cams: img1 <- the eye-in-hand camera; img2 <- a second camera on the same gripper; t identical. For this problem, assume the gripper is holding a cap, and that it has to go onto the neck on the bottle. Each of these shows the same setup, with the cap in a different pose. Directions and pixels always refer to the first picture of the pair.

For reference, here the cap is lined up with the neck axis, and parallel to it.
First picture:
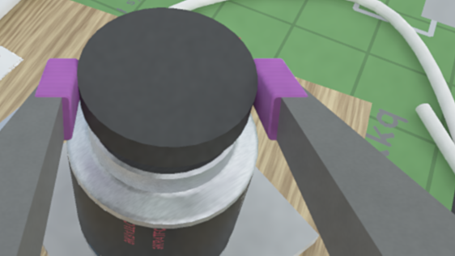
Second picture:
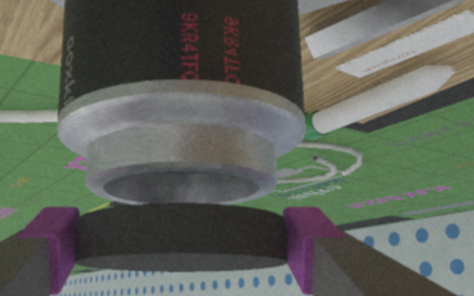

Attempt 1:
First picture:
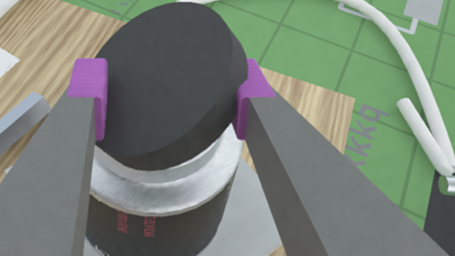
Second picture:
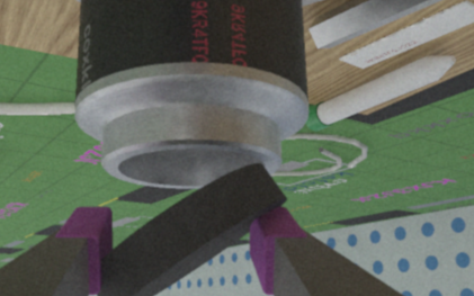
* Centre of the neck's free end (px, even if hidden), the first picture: [153, 103]

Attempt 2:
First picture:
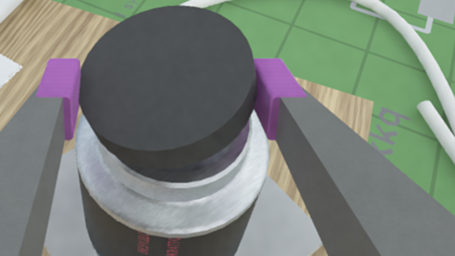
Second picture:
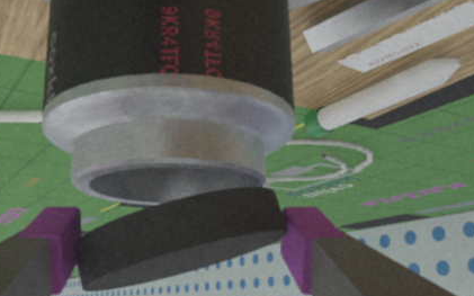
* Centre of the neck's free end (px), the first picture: [174, 114]

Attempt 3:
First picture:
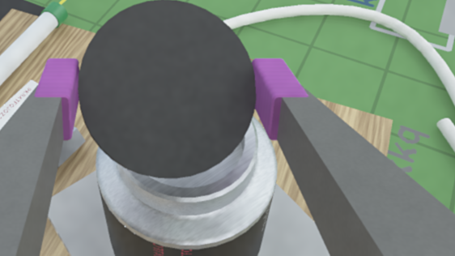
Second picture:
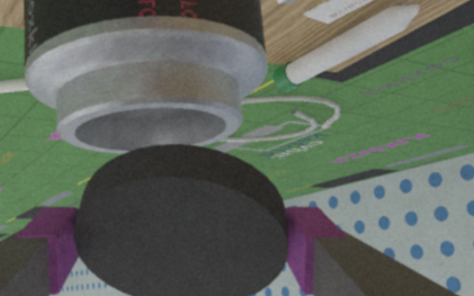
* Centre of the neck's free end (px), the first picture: [184, 134]

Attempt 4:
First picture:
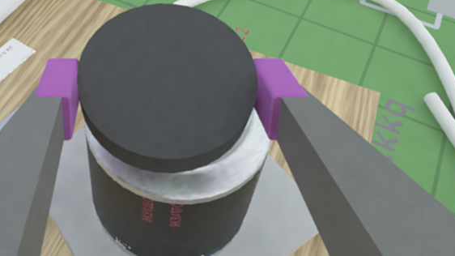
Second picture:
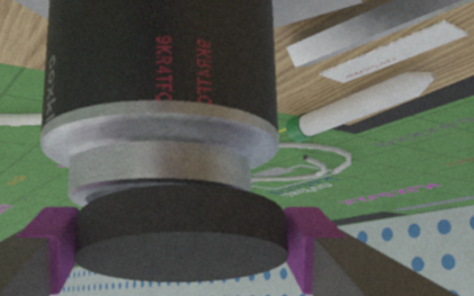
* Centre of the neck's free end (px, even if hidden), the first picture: [180, 87]
